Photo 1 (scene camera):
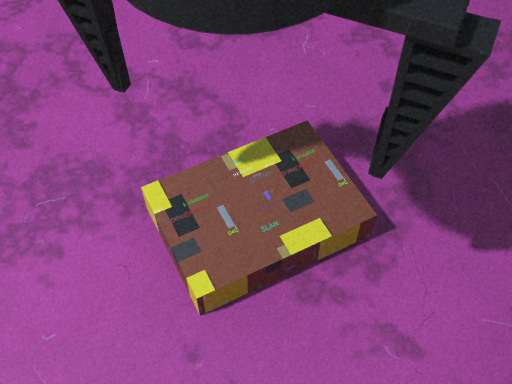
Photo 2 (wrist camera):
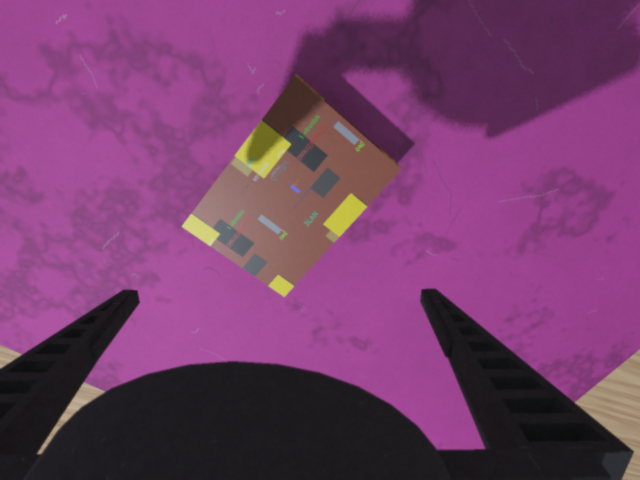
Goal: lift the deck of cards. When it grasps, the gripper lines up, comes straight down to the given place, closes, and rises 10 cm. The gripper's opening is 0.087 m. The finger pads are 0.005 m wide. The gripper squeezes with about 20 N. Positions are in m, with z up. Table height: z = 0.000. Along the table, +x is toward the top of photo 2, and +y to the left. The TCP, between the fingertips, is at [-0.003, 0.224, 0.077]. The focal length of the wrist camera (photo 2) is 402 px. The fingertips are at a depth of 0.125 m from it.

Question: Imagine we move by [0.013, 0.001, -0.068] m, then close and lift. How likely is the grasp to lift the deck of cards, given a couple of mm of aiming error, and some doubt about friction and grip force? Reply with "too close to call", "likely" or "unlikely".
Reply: likely

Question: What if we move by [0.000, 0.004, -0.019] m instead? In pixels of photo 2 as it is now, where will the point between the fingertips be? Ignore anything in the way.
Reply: [273, 267]

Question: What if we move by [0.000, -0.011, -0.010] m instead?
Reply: [316, 279]

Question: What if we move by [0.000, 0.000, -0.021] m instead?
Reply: [284, 265]

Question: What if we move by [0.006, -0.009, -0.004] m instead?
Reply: [311, 271]

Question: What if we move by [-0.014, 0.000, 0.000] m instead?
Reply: [282, 333]

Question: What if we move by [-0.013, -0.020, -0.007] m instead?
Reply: [343, 318]

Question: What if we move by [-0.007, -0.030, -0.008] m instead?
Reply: [371, 300]

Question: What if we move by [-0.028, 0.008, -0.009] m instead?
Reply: [263, 350]
